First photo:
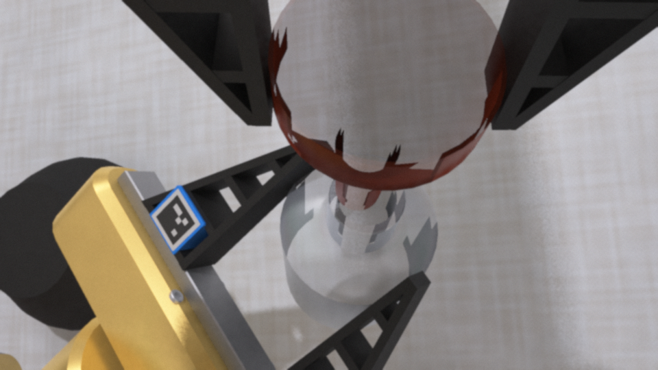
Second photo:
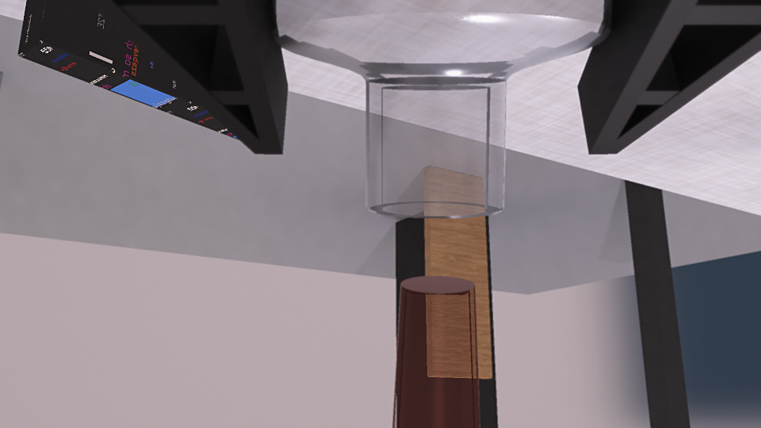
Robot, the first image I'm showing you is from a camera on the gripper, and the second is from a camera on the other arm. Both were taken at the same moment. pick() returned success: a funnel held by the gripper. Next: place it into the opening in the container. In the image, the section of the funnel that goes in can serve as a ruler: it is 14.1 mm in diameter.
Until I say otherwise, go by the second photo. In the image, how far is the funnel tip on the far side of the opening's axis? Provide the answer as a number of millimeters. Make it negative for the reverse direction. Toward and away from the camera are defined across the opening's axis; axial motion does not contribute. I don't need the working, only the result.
-4.1

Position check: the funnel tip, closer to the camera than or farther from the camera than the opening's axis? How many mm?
Closer, 4.1 mm
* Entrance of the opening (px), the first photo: (367, 197)
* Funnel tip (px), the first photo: (357, 189)
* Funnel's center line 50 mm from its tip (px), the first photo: (381, 88)
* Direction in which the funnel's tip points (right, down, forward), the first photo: [-0.04, 0.37, 0.93]
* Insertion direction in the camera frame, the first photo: [-0.04, 0.37, 0.93]
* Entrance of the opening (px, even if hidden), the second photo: (434, 209)
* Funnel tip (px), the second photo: (437, 284)
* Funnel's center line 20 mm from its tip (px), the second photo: (436, 409)
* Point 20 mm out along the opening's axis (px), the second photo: (433, 333)
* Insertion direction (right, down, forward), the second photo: [0.00, -0.99, -0.14]
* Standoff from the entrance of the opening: 10.9 mm
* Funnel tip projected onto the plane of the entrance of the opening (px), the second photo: (438, 212)
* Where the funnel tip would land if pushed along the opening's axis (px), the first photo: (354, 204)

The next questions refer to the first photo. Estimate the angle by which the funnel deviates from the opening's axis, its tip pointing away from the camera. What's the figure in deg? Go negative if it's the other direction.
0
